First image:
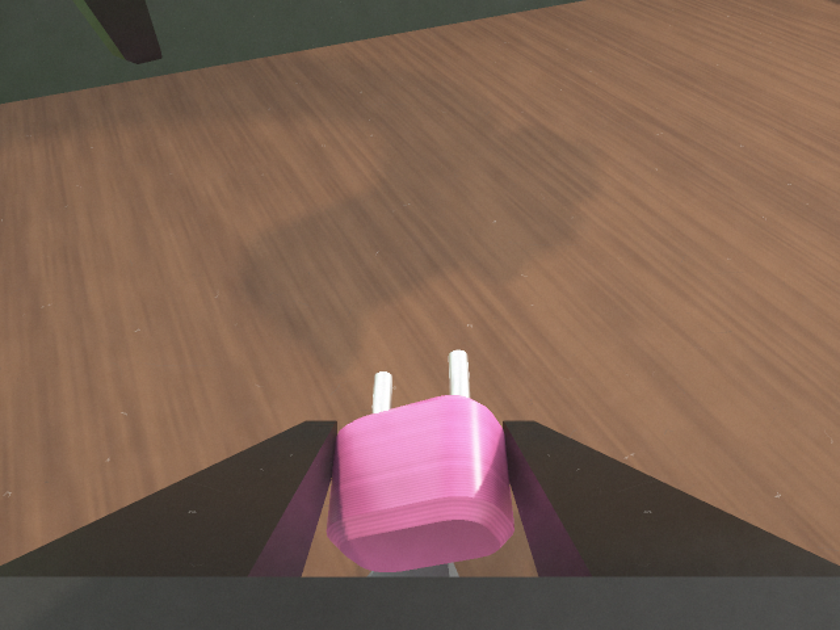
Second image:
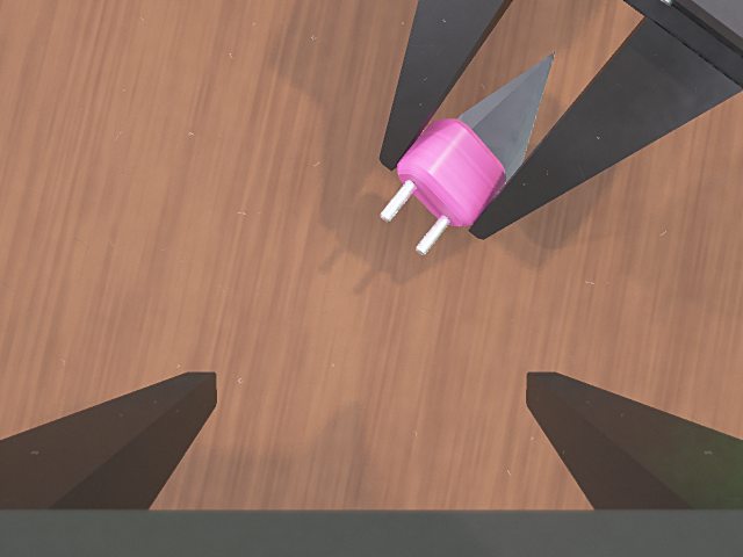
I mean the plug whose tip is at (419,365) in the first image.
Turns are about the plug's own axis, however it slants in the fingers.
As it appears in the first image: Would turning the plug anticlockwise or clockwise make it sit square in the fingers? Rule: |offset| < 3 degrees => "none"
Clockwise
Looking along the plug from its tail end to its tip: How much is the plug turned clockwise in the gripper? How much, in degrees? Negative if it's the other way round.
-24.9
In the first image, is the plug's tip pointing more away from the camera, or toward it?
Away
